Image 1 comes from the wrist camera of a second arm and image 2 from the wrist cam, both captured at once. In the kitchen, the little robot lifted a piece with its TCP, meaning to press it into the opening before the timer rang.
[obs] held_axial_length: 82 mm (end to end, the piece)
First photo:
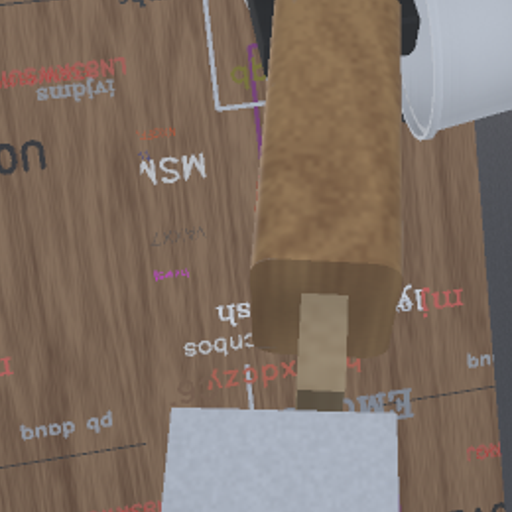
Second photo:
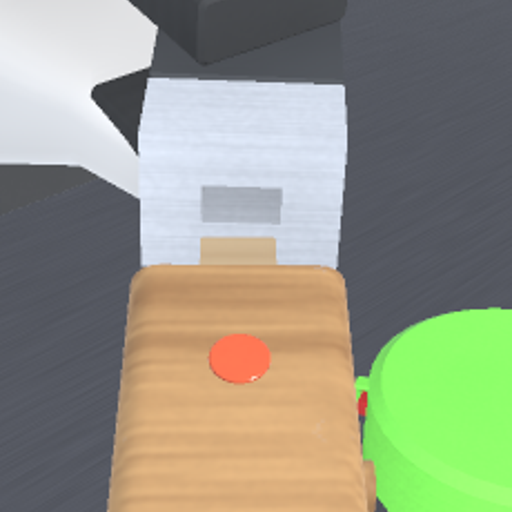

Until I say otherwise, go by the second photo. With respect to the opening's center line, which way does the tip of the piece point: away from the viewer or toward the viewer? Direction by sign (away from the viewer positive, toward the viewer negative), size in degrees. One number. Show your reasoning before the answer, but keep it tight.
If it were straight, the piece would be seen about 42° from end-on
It's seen about 44° from end-on
Its tail end leans 44 - 42 = 2° away from the viewer, so its tip points toward the viewer
Answer: -2
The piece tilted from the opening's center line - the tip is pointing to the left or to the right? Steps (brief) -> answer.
Tip at [237, 251]
20 mm back along its center line: [237, 440]
If it were straight, that would be at [226, 435]
The difference has a component of 11.0 px to the right
At about 13.5 px/mm, that's 11.0 / 13.5 = 0.8 mm
Its tail end leans asin(0.8 / 20) = 2° that way, so its tip points to the left
Answer: Left
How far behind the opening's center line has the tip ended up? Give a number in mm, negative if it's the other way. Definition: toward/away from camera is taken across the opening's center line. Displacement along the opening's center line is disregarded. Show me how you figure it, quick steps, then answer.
The second photo: tip at [237, 251], opening at [241, 205]
The first photo: tip at [319, 406], opening at [283, 449]
Let g be the gap along the axis, d the offset away from the second photo's camera, and s the offset to the right in the second photo
s ≈ -0.1 mm
In the second photo it looks 4.0 mm out along the axis: 0.64 g + 0.77 d = 4.0
In the first photo it looks 3.1 mm out along the axis: 0.96 g + 0.01 d - 0.27 s = 3.1
Solving: g = 3.2 mm, d = 2.6 mm
Answer: 2.6
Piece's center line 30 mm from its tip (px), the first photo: [332, 86]
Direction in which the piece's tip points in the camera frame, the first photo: [-0.03, 0.78, -0.63]
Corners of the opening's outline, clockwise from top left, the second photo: [201, 185], [282, 188], [280, 224], [201, 222]
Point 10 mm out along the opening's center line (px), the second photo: [236, 284]
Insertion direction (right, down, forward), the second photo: [-0.03, -0.52, 0.85]
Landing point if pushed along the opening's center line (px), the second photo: [239, 227]
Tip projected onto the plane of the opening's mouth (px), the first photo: [318, 449]
